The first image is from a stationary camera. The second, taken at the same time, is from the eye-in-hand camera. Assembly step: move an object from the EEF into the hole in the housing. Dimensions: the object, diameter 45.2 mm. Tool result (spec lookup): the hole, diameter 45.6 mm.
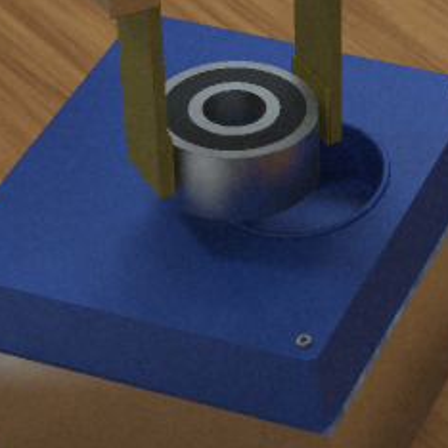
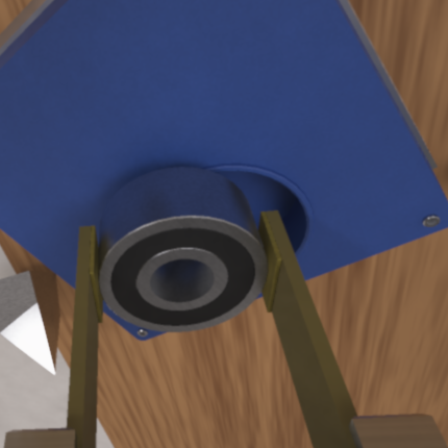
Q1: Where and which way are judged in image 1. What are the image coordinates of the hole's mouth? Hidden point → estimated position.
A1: (300, 173)
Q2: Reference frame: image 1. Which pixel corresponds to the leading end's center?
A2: (236, 169)
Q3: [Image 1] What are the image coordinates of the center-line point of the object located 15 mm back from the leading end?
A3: (234, 125)
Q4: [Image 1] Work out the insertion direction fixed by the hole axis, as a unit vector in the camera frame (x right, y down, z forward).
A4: [0.03, 0.73, 0.69]
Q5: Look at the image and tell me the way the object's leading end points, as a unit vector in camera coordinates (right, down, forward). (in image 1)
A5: [-0.08, 0.79, 0.61]
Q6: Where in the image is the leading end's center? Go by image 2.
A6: (174, 230)
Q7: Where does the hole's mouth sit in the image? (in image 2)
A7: (227, 233)
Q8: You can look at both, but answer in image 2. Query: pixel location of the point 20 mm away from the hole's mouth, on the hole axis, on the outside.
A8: (228, 281)
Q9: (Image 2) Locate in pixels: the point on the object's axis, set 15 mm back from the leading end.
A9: (179, 266)
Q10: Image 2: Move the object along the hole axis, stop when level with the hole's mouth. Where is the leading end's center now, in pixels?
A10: (175, 217)
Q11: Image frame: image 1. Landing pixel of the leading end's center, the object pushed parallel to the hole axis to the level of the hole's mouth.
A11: (239, 185)
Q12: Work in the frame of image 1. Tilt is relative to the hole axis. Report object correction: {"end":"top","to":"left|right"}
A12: {"end":"top","to":"left"}
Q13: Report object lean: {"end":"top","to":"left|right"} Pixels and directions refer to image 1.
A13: {"end":"top","to":"right"}
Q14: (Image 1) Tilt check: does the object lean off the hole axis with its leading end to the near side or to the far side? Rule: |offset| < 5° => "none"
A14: none
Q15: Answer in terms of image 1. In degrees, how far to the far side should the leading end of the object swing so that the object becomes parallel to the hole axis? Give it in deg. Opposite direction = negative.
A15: 4
